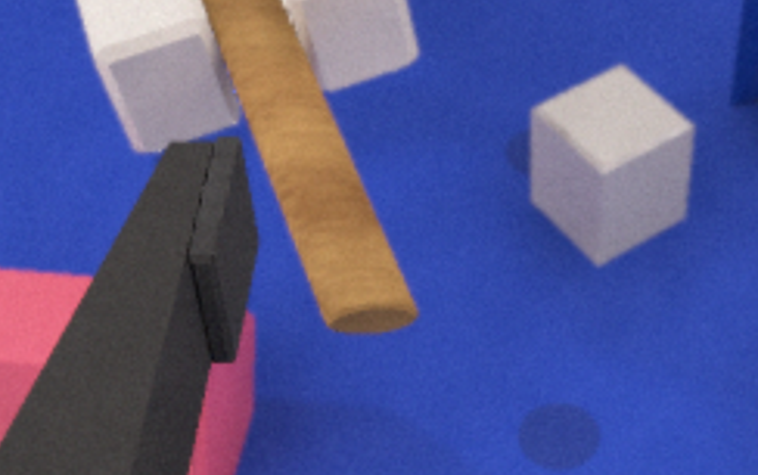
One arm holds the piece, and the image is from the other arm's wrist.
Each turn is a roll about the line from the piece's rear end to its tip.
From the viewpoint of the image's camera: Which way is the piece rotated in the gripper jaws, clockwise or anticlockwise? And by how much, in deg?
Clockwise, 27°

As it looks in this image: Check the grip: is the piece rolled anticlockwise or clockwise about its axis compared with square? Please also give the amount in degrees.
Clockwise, 27°

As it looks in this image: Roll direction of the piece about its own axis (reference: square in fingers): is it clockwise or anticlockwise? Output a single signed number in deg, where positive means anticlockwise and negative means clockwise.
-27

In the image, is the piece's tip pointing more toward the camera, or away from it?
Toward
